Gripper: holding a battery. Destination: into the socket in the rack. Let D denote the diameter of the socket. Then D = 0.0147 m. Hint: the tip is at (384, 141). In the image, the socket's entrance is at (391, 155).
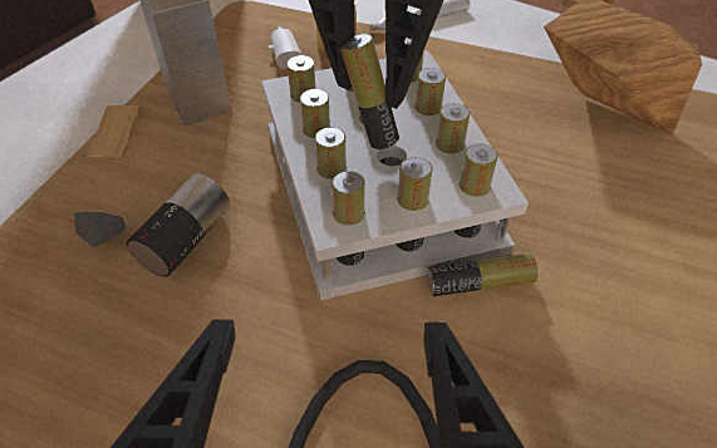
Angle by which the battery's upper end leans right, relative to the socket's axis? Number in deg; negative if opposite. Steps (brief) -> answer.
Tip at (384, 141)
50 mm back along its center line: (356, 41)
If it were straight, that would be at (388, 47)
The difference has a component of 33.4 px left
At about 2.41 px/mm, that's 33.4 / 2.41 = 13.9 mm
Its upper end leans asin(13.9 / 50) = 16° that way, so its tip points right
Answer: -16

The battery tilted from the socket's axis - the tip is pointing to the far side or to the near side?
near side

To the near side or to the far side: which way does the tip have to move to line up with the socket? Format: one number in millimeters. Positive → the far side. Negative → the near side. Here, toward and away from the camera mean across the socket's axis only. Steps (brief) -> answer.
Tip at (384, 141), socket at (391, 155)
Gap along the axis ≈ 12.4 mm
Pushed straight in, it lands at (383, 160)
Its miss has a component of 5.1 px to the near side
Scale that way ≈ 1.39 px/mm
Offset = 5.1 / 1.39 = 3.7 mm
Answer: 3.7
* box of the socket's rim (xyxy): [377, 145, 406, 166]
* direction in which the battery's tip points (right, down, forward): [0.29, 0.73, 0.62]
